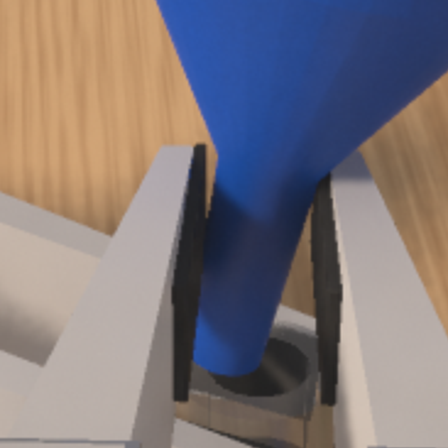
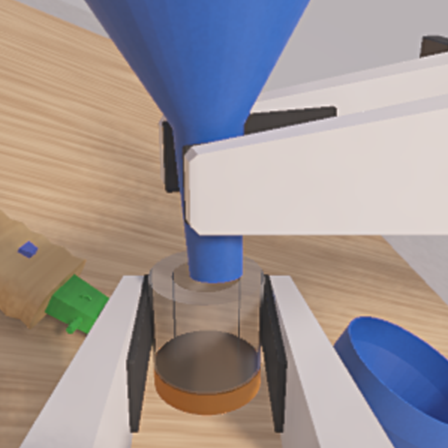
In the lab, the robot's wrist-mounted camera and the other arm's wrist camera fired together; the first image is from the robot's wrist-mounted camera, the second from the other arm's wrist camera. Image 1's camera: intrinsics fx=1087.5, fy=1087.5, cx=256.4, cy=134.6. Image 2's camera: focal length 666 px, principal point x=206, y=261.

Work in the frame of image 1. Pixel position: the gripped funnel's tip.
x=223, y=351
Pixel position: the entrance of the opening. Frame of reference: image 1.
x=258, y=365
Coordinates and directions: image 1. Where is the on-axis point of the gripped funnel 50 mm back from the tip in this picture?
x=305, y=19
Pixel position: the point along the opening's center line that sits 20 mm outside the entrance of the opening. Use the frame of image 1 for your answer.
x=262, y=242
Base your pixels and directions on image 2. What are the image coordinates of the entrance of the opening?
x=206, y=274
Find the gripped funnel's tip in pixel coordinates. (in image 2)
x=216, y=274
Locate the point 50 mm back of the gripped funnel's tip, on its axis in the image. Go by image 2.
x=201, y=14
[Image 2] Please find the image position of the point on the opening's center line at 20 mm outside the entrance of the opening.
x=205, y=186
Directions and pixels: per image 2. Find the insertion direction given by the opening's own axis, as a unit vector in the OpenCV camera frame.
[0.01, 0.88, 0.47]
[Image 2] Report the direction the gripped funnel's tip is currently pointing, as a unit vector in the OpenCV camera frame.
[0.06, 0.95, 0.29]
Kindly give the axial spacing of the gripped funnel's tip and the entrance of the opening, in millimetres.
2.7 mm
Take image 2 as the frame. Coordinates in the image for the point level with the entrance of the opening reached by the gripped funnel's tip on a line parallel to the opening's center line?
x=216, y=285
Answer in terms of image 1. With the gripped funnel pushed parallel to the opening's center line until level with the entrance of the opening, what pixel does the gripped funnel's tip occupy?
x=223, y=367
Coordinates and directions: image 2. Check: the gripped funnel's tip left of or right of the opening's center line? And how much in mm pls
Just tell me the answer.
Right, 2.1 mm
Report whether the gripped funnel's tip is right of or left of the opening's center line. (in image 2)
Right
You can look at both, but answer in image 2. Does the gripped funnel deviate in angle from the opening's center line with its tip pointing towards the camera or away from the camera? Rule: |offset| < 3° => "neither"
Towards
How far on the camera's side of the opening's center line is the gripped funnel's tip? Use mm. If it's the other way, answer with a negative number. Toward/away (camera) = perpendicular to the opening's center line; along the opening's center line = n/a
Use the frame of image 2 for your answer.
4.6
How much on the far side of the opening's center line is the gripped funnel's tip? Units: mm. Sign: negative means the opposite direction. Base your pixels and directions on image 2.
-4.6
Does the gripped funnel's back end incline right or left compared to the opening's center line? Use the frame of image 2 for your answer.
Left
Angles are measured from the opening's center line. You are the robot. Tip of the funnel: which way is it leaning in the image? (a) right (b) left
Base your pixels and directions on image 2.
a
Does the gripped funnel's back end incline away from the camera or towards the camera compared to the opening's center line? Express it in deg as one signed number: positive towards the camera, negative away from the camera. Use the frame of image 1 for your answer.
0.5
